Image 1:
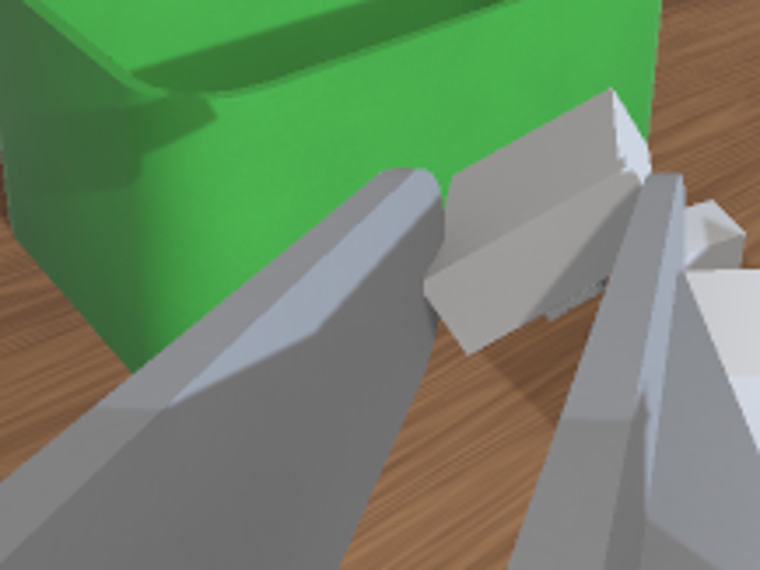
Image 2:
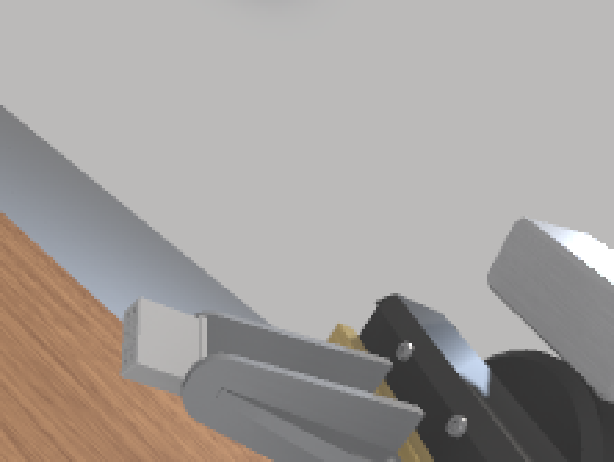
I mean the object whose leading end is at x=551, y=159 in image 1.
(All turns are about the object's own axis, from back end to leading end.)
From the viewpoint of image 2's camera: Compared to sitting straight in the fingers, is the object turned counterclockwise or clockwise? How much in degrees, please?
28° clockwise
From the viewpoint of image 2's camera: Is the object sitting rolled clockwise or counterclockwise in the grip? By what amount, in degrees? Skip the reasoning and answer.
28° clockwise
